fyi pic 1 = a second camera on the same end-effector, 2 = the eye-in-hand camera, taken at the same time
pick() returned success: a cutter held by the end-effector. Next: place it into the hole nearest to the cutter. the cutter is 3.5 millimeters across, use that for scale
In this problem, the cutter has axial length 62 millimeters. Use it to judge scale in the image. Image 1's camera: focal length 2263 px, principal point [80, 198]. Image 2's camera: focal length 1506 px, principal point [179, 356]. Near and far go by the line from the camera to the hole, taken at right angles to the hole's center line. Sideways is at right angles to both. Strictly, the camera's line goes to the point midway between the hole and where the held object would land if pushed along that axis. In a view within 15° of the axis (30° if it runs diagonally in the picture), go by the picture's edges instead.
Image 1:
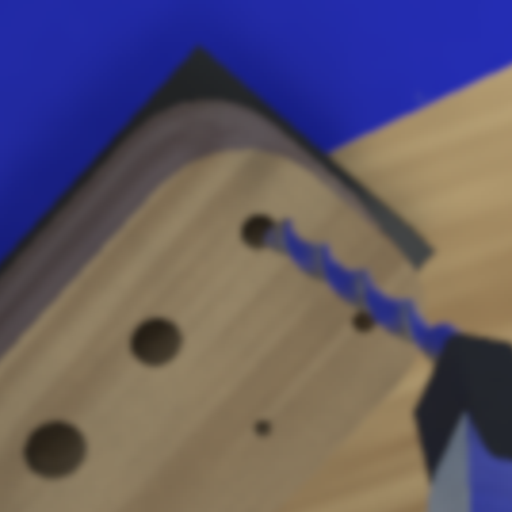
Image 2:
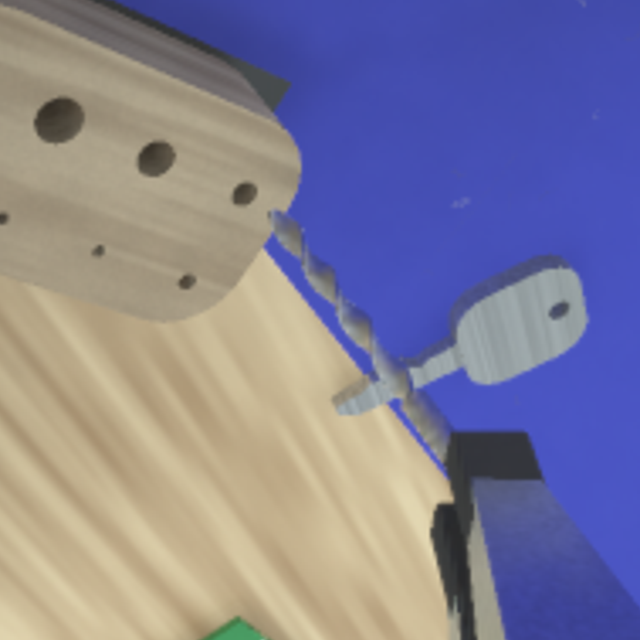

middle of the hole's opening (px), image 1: [258, 231]
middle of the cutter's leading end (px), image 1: [278, 231]
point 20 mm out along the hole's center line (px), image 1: [308, 307]
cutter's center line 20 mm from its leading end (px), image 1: [366, 292]
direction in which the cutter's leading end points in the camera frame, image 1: [-0.30, -0.25, 0.92]
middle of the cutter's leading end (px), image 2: [276, 215]
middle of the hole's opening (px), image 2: [244, 194]
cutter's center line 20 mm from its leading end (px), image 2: [352, 317]
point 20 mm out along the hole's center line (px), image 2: [305, 278]
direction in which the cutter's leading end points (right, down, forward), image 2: [-0.43, -0.68, 0.60]
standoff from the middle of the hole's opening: 6 mm
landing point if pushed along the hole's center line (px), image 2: [259, 191]
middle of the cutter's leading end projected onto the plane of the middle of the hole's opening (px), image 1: [263, 210]
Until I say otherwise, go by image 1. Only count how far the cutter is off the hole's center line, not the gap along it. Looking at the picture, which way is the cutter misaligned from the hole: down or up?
Up
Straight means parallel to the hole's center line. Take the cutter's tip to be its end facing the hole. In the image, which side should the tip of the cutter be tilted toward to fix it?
Right
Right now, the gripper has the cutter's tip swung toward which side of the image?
Left
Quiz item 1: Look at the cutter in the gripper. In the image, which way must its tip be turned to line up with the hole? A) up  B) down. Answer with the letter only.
A
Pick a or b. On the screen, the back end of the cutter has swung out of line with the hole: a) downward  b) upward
b
